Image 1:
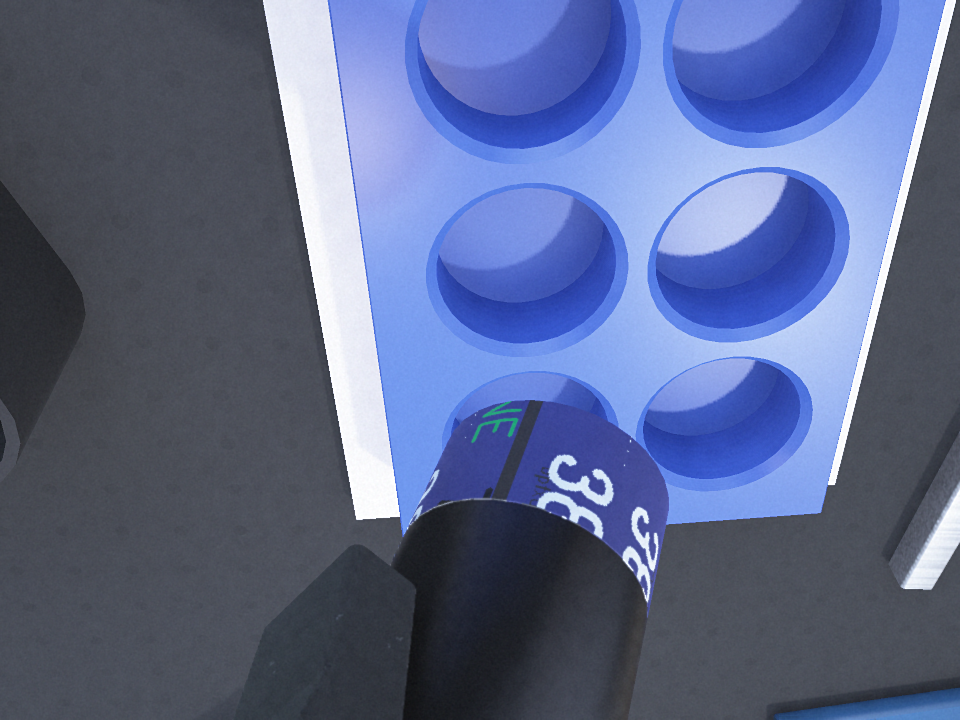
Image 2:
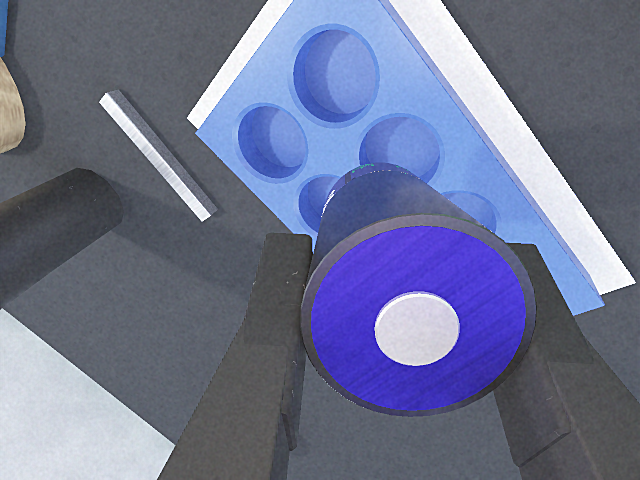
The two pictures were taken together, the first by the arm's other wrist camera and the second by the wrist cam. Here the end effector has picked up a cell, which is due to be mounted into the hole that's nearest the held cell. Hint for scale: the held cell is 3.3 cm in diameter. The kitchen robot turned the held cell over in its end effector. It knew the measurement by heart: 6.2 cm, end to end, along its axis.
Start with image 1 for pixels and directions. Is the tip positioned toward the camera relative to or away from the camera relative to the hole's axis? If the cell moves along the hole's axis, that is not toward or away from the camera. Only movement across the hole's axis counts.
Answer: Away
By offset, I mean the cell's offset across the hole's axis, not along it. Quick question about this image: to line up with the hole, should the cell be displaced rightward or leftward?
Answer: It should be displaced rightward.
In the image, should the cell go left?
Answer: No
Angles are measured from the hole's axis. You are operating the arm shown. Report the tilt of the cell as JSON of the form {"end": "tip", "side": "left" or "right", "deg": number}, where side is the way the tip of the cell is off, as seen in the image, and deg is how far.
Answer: {"end": "tip", "side": "right", "deg": 20.4}
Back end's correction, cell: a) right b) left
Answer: a
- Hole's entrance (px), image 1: (527, 275)
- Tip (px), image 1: (553, 486)
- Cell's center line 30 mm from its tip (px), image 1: (495, 663)
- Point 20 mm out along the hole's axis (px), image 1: (538, 336)
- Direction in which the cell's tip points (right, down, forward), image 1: [0.29, -0.61, 0.74]
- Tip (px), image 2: (377, 217)
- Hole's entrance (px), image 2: (397, 159)
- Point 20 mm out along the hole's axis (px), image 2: (391, 177)
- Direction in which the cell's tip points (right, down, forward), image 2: [0.06, -0.33, 0.94]
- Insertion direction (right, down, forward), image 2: [0.29, -0.55, 0.79]
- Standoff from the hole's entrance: 5.5 cm
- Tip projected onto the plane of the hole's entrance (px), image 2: (398, 154)
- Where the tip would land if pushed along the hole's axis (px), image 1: (519, 282)
